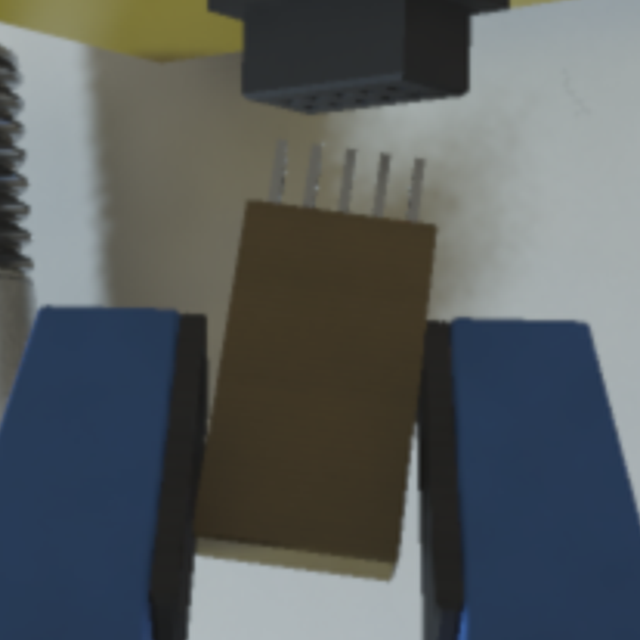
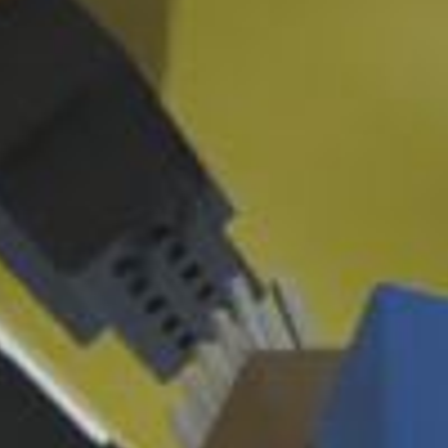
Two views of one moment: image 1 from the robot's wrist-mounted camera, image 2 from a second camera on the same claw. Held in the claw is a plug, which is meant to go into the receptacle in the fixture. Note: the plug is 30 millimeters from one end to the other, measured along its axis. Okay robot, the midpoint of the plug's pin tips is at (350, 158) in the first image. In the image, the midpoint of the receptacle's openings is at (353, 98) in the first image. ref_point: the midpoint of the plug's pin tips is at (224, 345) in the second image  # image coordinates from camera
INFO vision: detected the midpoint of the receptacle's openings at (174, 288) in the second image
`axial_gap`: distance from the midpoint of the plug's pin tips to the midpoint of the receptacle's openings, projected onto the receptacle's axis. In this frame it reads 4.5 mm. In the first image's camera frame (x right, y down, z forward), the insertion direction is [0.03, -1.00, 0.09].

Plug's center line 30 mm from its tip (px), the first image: (294, 557)
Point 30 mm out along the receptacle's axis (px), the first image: (340, 506)
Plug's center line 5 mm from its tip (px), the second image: (254, 421)
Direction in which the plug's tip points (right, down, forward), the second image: [-0.34, -0.79, 0.51]
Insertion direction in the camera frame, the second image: [-0.63, -0.67, 0.39]
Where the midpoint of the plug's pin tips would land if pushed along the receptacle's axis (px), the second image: (173, 289)
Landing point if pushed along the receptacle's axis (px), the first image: (352, 98)

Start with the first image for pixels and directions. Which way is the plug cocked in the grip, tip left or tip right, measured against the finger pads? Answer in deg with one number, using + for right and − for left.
6

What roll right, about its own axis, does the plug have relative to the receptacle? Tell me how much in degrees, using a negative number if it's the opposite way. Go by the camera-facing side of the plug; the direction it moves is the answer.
41

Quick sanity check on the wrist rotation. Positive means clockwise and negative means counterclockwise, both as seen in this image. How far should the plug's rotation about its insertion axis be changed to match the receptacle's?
-41°

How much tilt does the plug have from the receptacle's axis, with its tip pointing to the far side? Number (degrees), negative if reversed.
18

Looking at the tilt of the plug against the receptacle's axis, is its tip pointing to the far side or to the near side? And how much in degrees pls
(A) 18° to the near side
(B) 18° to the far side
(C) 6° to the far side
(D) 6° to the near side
B

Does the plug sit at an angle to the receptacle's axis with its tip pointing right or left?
Right

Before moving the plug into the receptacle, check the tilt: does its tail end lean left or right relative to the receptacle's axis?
Left

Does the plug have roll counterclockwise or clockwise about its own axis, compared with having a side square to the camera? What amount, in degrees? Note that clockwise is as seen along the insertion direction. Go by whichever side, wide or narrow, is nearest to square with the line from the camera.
Counterclockwise, 1°

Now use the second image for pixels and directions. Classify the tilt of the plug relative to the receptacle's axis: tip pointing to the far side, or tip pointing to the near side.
Far side

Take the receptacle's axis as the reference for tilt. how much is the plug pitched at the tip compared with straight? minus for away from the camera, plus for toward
-8°
